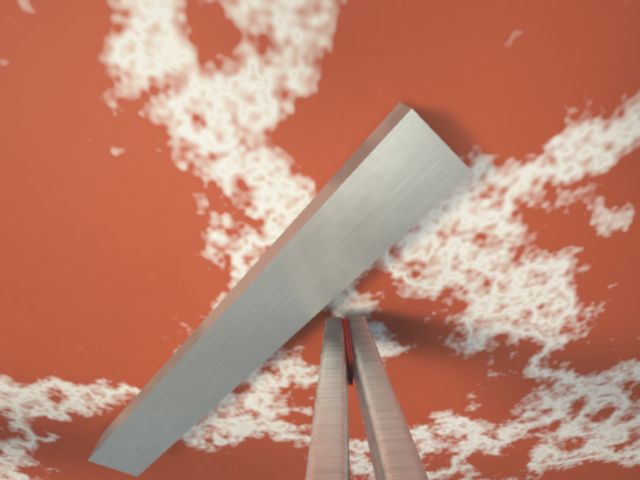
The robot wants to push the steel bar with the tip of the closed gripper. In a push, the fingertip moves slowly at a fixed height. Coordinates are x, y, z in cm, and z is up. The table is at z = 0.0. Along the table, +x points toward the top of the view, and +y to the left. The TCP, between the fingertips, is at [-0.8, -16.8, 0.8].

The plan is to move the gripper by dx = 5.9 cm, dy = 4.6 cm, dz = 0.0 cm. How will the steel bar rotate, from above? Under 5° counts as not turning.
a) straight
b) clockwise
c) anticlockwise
c

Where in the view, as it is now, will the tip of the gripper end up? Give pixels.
[229, 217]

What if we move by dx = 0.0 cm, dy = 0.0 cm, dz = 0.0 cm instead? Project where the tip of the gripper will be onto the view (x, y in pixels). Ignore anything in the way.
[346, 329]
